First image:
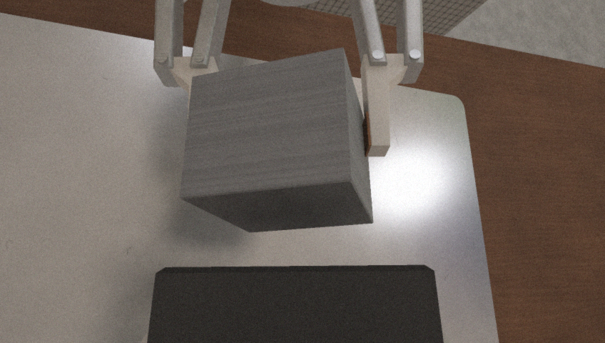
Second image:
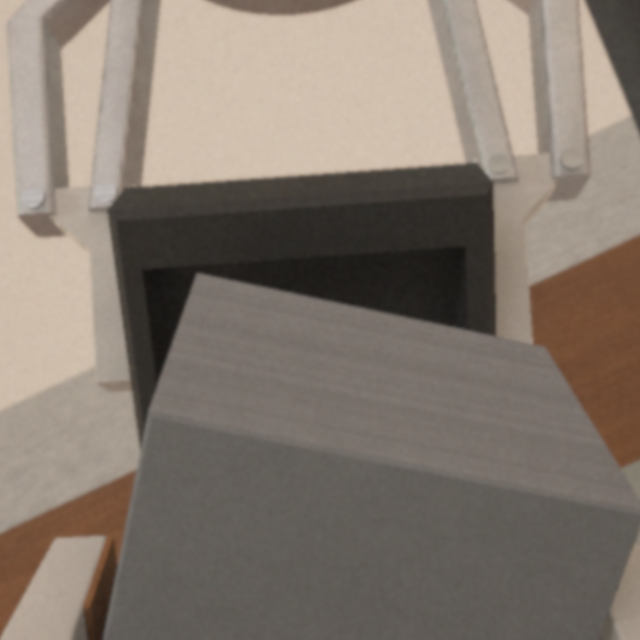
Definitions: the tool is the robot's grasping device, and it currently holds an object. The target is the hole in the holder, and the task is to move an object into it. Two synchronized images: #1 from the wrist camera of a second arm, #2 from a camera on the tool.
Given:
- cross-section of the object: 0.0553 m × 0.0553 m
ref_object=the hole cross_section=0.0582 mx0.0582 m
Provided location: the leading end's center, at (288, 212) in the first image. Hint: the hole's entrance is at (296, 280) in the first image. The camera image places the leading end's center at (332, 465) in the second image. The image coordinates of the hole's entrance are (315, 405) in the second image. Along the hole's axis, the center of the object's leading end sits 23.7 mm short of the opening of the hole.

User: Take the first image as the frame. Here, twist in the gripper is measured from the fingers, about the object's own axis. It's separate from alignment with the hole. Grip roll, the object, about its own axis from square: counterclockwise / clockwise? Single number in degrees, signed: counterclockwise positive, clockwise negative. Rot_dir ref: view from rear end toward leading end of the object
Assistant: -16
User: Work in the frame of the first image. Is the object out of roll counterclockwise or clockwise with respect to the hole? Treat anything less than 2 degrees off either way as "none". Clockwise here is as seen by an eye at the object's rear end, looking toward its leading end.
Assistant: Clockwise
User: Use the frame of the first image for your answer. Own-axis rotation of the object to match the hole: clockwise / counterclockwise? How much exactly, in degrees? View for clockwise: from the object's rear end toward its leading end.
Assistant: 17 degrees counterclockwise
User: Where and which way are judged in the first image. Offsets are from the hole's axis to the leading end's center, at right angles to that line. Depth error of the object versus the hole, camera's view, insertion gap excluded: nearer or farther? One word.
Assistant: nearer
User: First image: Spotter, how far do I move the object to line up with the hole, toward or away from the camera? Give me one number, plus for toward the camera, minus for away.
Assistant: -0.9 mm
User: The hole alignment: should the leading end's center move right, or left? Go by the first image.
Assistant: Right
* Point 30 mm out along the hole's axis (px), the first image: (296, 196)
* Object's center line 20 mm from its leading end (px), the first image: (288, 162)
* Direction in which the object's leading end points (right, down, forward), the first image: [0.01, 0.93, -0.36]
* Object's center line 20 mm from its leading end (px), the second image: (336, 538)
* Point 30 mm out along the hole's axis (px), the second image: (316, 492)
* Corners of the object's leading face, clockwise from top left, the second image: (197, 272), (544, 345), (451, 636), (134, 576)
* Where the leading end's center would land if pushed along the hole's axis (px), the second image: (329, 399)
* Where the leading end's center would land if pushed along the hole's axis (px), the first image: (288, 280)
